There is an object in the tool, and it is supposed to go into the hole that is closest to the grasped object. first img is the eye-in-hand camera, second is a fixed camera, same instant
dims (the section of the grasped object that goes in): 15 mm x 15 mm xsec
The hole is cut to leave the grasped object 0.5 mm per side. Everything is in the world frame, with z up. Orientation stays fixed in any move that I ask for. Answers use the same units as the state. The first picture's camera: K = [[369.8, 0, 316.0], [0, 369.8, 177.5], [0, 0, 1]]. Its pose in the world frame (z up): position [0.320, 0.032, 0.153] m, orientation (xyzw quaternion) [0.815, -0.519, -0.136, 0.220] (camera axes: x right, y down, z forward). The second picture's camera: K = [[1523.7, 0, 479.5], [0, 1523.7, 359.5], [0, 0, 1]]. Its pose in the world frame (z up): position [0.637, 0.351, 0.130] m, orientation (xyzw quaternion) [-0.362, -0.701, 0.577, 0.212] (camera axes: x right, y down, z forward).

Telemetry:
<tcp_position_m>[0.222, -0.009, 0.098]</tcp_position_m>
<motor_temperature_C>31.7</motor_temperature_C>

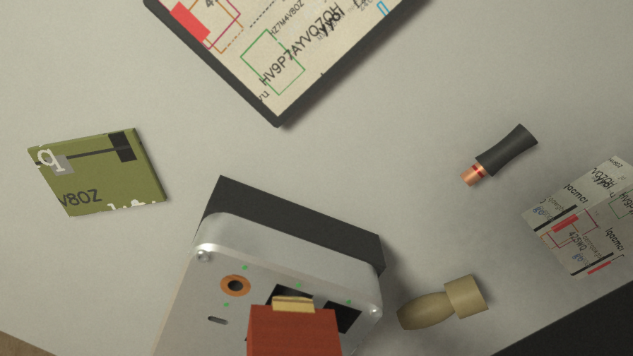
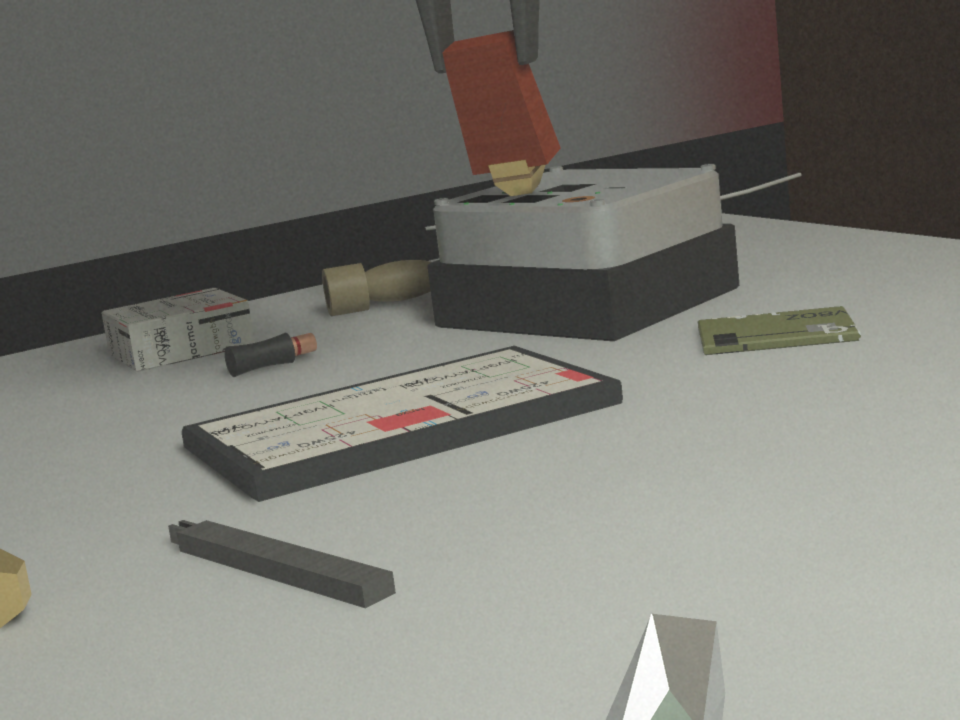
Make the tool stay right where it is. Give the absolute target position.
[0.222, -0.009, 0.098]
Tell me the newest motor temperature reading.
31.7 C
